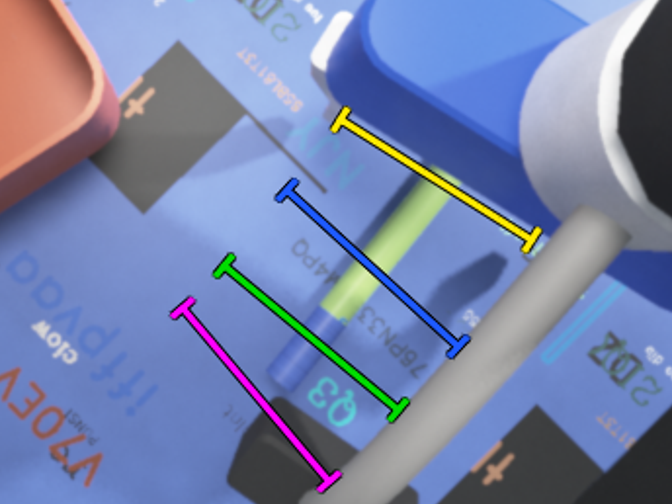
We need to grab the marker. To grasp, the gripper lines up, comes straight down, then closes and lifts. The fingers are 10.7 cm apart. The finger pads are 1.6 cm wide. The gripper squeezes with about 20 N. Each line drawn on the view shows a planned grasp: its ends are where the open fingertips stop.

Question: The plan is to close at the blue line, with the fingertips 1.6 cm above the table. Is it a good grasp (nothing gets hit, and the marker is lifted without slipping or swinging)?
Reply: No.
